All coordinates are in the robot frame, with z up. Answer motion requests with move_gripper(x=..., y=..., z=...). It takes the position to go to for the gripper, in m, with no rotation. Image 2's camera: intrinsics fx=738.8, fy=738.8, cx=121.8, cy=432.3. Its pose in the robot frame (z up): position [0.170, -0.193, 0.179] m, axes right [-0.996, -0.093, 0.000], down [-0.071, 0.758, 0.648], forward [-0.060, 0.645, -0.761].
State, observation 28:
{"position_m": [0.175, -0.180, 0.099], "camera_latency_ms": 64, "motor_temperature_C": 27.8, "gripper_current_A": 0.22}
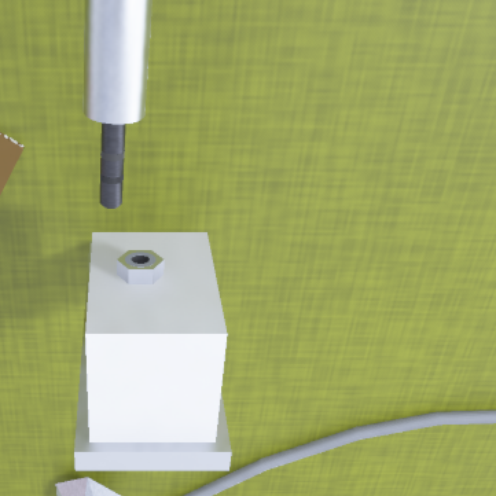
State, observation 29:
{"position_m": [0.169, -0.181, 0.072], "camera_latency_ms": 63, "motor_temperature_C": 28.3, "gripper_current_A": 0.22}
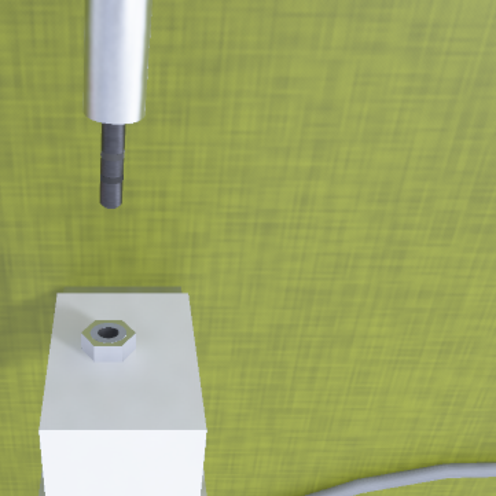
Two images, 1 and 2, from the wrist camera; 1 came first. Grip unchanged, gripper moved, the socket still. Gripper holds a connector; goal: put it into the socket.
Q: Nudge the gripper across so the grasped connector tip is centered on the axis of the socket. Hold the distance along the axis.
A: move_gripper(x=0.170, y=-0.181, z=0.073)

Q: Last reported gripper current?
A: 0.22 A

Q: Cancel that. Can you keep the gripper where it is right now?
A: move_gripper(x=0.169, y=-0.181, z=0.072)

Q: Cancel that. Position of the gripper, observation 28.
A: [0.175, -0.180, 0.099]
